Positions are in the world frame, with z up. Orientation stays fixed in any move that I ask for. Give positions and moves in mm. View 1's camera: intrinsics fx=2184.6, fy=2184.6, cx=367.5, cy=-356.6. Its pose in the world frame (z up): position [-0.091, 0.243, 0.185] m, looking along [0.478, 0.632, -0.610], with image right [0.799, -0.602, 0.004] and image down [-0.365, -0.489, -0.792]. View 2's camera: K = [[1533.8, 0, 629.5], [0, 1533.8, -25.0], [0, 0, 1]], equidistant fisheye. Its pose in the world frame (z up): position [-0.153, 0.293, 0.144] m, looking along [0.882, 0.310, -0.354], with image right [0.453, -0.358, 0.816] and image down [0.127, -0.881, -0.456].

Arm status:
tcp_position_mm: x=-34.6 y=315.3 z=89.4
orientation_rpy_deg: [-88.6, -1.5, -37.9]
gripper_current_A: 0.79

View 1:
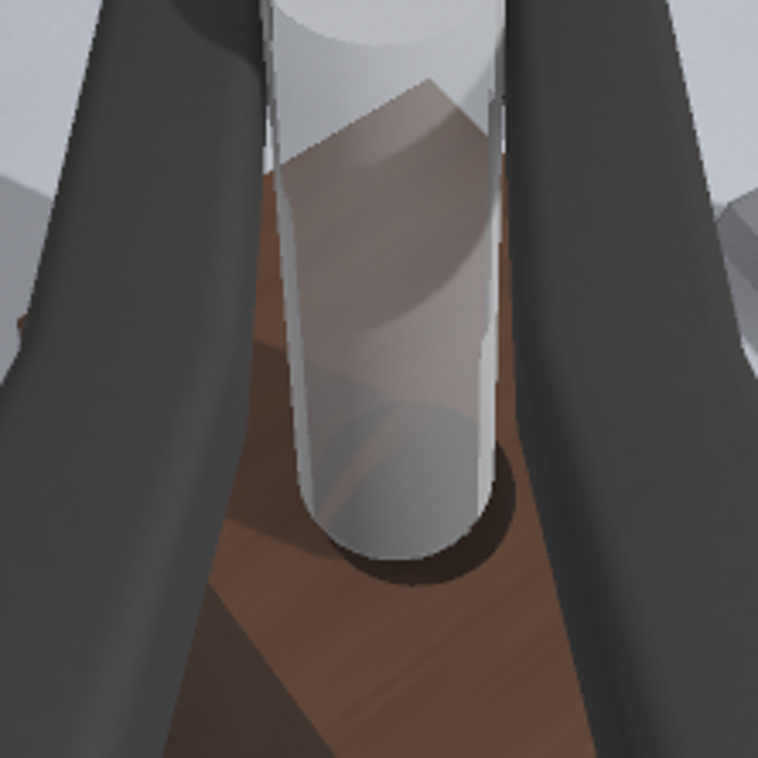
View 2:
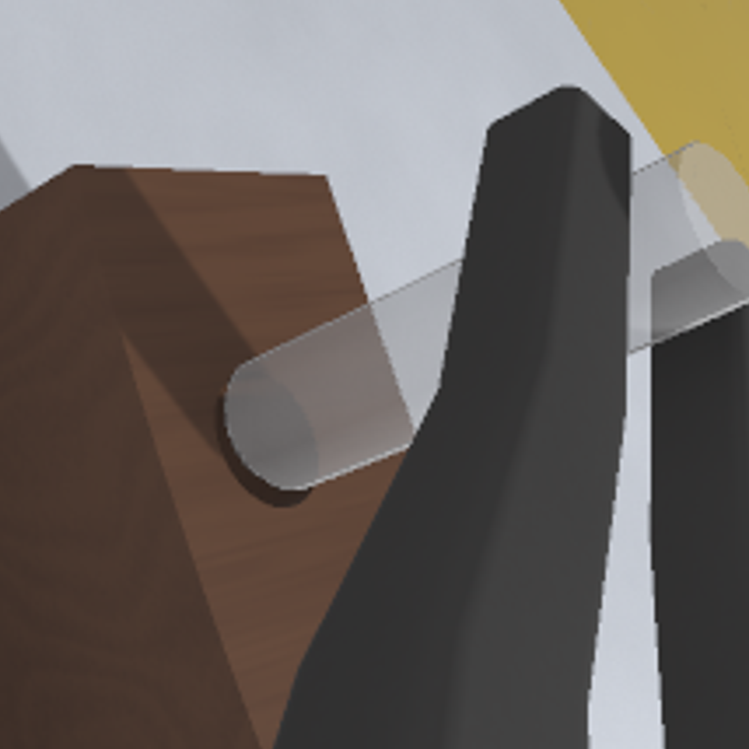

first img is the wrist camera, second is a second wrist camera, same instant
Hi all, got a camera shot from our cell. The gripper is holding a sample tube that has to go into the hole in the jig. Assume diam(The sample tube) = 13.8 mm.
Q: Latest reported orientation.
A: [-88.6, -1.5, -37.9]

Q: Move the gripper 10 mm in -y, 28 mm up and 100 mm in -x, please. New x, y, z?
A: x=-134.6 y=305.3 z=117.4

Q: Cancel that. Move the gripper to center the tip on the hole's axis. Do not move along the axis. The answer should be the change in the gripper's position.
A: x=1.1 y=-0.8 z=0.0
